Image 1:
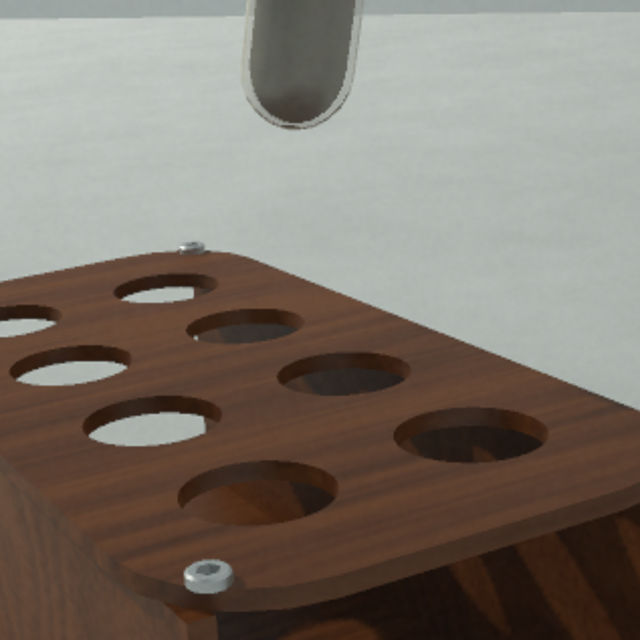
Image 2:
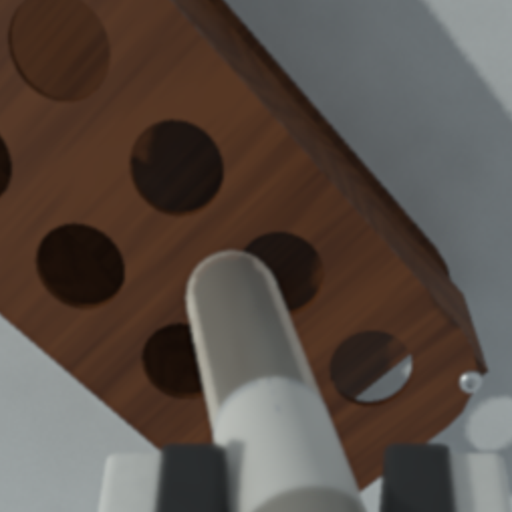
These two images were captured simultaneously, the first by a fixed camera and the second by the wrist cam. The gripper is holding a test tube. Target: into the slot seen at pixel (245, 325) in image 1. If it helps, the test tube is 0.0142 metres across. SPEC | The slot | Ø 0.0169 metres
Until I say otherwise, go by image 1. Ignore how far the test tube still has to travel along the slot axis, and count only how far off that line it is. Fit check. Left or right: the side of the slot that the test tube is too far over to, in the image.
Right
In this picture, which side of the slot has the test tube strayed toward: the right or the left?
It has strayed toward the right.
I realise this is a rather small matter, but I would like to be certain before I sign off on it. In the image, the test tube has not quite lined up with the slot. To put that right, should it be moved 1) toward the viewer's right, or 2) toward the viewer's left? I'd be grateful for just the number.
2
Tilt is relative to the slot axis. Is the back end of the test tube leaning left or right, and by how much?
Right, 10°
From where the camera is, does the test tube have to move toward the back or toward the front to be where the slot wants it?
back
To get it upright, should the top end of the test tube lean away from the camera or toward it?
away
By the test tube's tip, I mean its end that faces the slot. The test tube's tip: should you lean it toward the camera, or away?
toward
